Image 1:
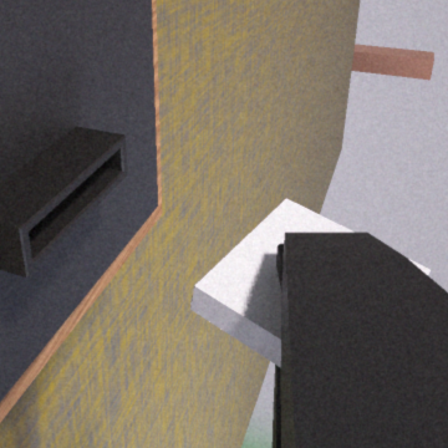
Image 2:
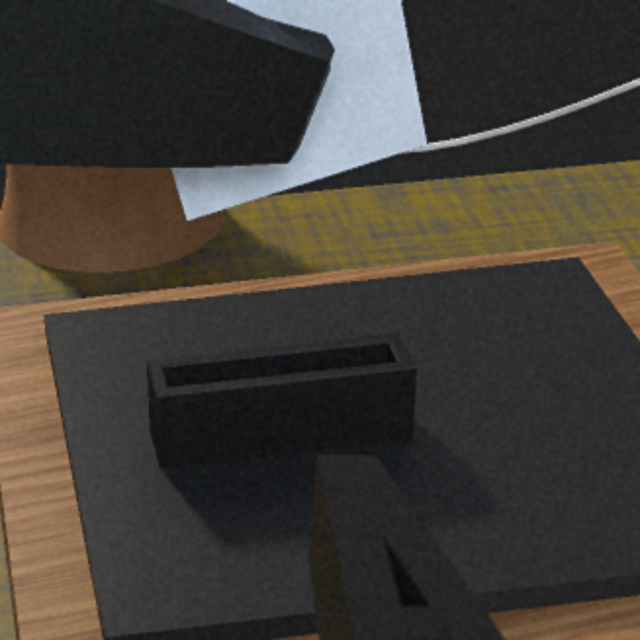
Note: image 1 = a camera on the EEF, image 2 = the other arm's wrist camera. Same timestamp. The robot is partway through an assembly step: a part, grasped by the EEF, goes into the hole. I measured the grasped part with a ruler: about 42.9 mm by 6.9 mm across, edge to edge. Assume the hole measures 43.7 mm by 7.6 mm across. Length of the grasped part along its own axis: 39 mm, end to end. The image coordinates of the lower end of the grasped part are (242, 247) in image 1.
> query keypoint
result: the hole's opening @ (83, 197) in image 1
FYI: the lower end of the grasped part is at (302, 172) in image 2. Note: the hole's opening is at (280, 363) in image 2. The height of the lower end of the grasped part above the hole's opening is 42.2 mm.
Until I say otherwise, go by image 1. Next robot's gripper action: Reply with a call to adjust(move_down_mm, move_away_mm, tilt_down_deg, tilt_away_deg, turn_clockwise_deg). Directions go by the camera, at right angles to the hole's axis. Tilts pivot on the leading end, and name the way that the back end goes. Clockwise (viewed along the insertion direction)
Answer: adjust(-3.3, -5.8, -15, 6, 0)
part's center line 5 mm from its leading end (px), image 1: (260, 257)
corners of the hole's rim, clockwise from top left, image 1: (30, 232), (122, 148), (123, 171), (34, 260)
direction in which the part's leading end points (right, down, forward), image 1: [-0.81, -0.38, 0.45]
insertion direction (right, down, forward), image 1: [-0.93, -0.15, 0.33]
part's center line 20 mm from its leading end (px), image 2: (278, 77)
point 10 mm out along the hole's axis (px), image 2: (280, 317)
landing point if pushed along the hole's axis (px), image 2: (300, 378)
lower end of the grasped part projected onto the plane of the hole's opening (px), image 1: (90, 212)
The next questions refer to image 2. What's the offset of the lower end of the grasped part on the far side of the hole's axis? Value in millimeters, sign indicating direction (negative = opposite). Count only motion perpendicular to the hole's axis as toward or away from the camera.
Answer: -5
